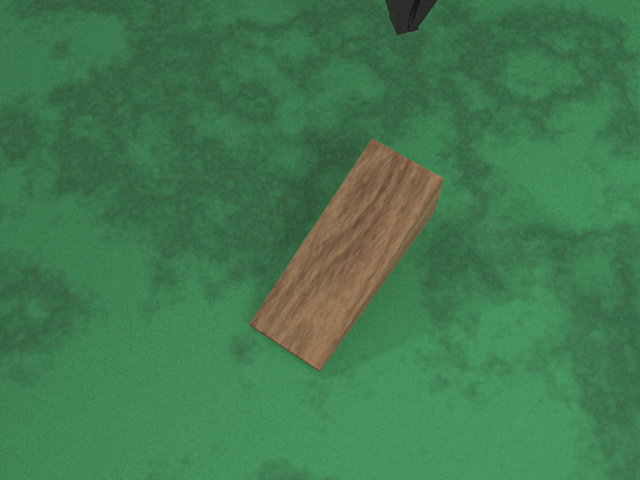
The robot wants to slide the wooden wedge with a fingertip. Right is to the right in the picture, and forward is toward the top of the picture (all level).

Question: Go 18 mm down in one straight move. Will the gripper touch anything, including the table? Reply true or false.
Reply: false
